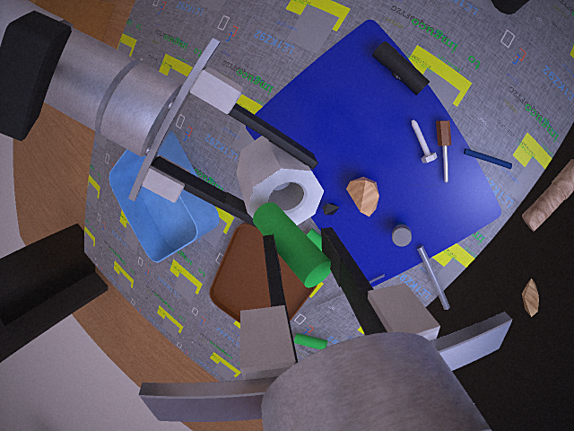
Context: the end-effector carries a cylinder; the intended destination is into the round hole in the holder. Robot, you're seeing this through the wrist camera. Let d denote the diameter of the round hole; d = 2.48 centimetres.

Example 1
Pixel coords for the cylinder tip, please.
[265, 214]
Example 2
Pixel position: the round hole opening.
[287, 198]
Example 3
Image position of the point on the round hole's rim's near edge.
[283, 185]
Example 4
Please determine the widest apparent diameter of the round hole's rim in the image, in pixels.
35
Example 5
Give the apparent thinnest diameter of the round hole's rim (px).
26
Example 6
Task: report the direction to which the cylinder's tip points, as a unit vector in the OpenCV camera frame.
[-0.55, -0.57, 0.61]
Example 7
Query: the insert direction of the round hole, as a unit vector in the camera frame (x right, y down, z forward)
[-0.28, -0.64, 0.71]
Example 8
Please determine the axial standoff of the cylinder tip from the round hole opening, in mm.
10.2
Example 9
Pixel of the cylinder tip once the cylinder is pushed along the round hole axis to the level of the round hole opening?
[262, 205]
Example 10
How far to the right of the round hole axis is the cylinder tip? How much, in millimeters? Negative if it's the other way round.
-18.1
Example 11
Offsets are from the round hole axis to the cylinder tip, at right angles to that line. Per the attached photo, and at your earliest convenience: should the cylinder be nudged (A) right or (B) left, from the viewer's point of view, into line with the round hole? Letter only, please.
A
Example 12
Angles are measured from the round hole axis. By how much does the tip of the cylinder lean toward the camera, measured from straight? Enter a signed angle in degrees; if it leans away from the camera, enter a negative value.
5.8°
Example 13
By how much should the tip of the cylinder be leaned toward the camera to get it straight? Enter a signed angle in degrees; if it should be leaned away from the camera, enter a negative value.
-5.8°
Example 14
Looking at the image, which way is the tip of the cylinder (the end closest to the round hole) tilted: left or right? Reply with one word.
left
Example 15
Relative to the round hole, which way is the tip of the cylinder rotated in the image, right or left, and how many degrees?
Left, 16.0 degrees
